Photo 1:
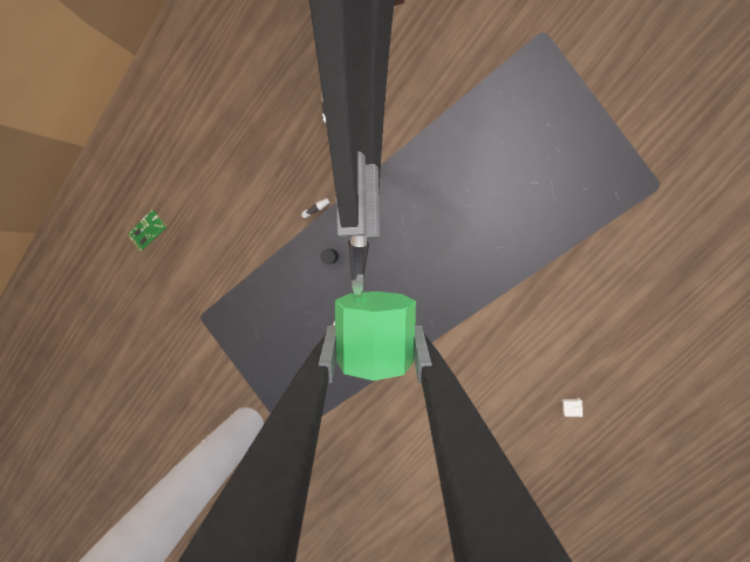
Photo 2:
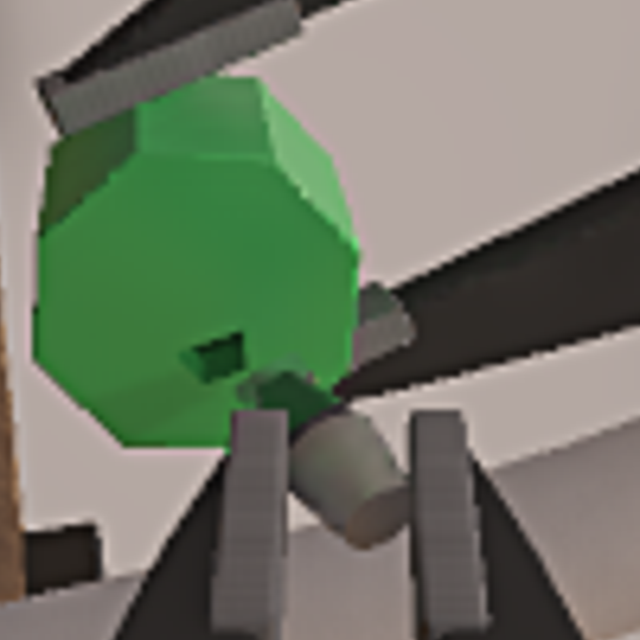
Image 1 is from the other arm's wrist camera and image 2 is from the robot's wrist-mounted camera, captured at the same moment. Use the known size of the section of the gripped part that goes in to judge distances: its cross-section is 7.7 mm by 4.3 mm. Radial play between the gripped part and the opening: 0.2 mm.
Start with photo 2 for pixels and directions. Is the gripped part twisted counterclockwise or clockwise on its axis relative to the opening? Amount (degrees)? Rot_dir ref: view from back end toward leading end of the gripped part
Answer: 10° counterclockwise
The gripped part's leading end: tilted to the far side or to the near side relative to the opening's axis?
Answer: Far side
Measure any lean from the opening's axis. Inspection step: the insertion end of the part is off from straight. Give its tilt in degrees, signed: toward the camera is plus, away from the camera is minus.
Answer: -6°
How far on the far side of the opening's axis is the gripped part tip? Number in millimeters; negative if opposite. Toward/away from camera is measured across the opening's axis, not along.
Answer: 1
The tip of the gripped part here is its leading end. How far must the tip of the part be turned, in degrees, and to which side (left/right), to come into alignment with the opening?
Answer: 12 degrees, right
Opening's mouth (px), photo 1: (360,300)
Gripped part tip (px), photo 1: (356,293)
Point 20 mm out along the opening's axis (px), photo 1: (360,257)
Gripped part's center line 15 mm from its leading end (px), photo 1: (357,262)
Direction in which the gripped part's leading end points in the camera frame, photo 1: [-0.06, 0.91, 0.41]
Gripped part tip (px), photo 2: (264,375)
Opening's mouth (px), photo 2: (217,359)
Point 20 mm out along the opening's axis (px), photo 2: (226,447)
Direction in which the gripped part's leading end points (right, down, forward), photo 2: [-0.29, -0.22, 0.93]
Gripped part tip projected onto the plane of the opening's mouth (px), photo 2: (261,358)
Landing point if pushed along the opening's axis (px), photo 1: (356,302)
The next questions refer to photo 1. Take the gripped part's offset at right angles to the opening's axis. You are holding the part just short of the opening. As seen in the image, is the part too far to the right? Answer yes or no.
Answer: No
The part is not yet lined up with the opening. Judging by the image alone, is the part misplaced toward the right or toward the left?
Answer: Toward the left
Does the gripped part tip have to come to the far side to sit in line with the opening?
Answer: Yes
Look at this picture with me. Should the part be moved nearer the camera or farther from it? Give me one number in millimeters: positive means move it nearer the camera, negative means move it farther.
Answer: -4 mm
